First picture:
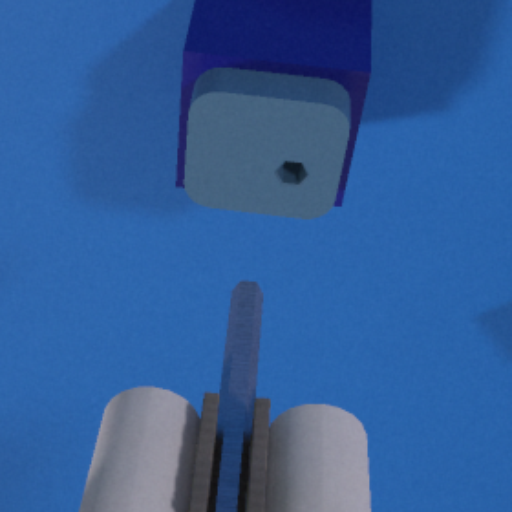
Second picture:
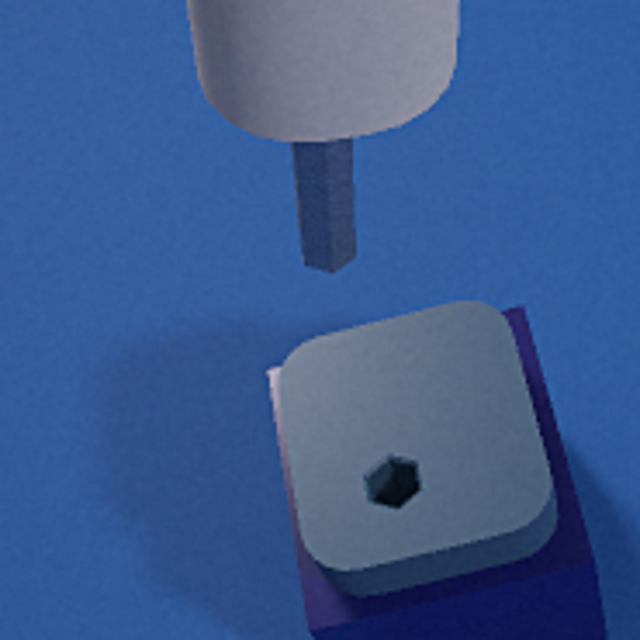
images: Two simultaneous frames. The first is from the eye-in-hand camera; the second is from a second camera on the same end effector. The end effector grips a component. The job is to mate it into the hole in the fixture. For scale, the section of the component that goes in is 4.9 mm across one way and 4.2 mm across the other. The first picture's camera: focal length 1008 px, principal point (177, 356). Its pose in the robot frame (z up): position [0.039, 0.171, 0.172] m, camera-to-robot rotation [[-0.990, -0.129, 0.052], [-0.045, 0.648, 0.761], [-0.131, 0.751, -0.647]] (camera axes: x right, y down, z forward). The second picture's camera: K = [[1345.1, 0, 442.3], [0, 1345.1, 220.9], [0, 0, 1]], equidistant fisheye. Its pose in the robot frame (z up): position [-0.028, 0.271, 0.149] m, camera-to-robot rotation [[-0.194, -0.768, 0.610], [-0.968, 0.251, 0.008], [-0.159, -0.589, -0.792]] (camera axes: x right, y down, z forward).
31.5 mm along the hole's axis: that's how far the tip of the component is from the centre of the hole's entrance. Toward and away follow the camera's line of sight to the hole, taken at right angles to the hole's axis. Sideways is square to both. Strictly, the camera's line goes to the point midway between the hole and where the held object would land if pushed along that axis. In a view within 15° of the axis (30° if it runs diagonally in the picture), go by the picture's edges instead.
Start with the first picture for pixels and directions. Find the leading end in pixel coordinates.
(247, 291)
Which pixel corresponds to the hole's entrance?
(292, 174)
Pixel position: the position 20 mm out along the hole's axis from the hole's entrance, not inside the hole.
(285, 252)
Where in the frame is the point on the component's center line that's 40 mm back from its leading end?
(229, 476)
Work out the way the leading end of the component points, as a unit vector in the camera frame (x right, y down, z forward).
[0.11, -0.62, 0.78]
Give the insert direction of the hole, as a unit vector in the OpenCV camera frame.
[0.13, -0.75, 0.65]
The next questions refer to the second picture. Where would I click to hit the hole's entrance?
(392, 481)
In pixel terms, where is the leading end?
(328, 251)
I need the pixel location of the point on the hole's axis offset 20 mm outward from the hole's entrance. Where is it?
(348, 381)
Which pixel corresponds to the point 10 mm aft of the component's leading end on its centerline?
(322, 171)
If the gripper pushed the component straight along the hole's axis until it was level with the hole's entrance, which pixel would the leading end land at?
(400, 432)
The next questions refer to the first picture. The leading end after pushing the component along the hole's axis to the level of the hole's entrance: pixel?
(263, 162)
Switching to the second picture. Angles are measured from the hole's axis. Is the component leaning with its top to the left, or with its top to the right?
Top to the right
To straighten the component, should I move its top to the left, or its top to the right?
Top to the left
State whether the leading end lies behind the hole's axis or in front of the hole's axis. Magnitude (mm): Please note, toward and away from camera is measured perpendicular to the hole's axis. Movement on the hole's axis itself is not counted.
Behind, 5 mm
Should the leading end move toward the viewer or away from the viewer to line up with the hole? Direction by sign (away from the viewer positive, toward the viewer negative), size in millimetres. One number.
-5
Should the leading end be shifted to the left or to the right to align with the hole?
Left
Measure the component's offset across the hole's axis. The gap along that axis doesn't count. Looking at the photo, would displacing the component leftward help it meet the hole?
Yes
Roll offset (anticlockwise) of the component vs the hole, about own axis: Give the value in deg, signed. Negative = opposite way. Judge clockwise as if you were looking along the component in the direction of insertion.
1.7
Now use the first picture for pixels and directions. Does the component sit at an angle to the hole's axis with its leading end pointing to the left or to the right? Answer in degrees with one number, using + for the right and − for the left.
-1.0
